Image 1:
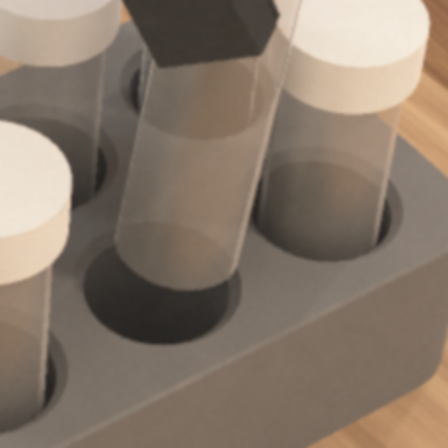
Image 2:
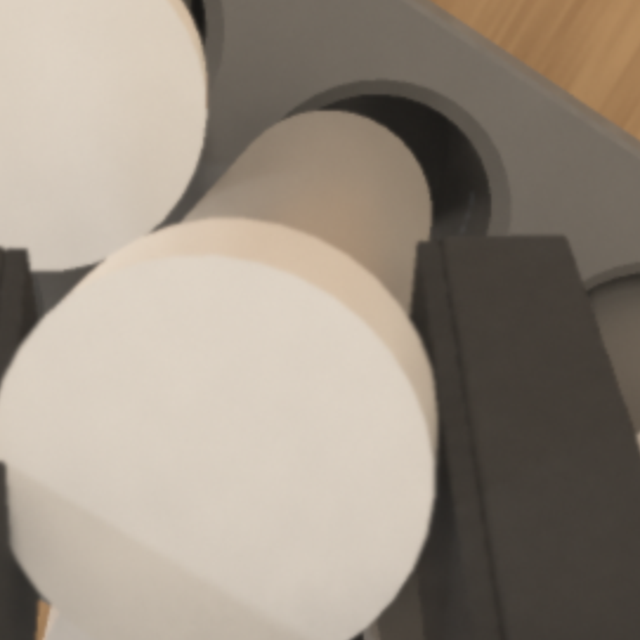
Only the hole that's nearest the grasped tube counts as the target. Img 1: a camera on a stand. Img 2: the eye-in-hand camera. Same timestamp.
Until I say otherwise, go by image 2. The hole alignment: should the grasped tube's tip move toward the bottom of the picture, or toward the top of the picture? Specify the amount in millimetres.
down, 1.0 mm
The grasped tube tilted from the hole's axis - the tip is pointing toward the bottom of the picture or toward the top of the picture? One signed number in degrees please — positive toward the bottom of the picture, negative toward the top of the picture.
3
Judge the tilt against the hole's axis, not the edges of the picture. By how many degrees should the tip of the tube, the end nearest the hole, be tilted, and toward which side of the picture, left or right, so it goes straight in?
9° to the left
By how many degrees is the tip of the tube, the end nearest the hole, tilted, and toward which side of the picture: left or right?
9° to the right
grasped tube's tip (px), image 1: x=175, y=253
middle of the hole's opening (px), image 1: x=157, y=282
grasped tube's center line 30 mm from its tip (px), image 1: x=210, y=99
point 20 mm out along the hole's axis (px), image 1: x=166, y=191
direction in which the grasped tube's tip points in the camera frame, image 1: [-0.13, 0.83, 0.55]
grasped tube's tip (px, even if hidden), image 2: x=328, y=211
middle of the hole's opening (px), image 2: x=375, y=215
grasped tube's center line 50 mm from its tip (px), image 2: x=261, y=357
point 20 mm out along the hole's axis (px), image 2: x=397, y=273
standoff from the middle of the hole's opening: 2.5 mm
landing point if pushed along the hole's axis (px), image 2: x=326, y=205
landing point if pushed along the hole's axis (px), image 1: x=173, y=264
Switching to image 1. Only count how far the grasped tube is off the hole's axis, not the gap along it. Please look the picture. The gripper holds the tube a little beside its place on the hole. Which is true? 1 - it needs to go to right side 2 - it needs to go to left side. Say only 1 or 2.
2
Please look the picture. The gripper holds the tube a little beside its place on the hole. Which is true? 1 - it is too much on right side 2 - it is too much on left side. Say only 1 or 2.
1
